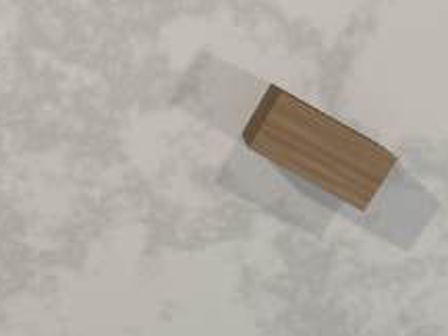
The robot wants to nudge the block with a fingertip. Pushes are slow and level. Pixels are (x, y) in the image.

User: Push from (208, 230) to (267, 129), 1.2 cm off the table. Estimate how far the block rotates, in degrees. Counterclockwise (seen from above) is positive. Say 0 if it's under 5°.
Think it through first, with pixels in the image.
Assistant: In the image, it goes mostly up.
The center of mass is at (316, 145).
The push's line passes left of the center of mass.
Pushing up, left of the center of mass, turns it clockwise.
Answer: -34
